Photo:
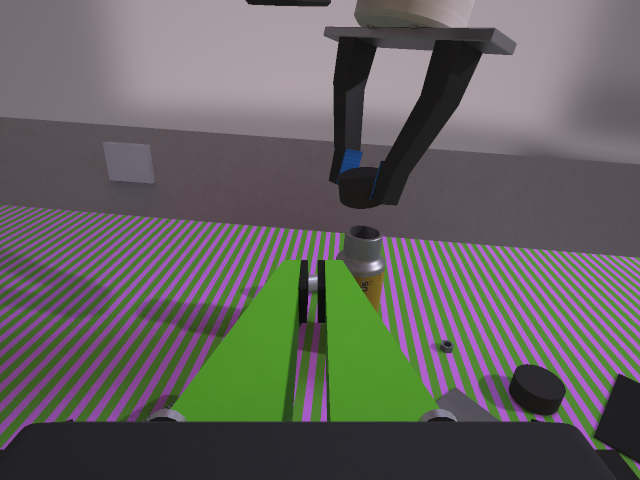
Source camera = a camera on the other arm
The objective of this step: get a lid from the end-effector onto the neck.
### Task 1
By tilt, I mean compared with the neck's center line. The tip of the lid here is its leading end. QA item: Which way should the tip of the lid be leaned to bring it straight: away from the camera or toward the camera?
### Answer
The tip should be leaned 8° toward the camera.
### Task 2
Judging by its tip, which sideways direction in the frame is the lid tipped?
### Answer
Right
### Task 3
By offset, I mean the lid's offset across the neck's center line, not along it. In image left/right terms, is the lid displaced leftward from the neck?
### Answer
Yes
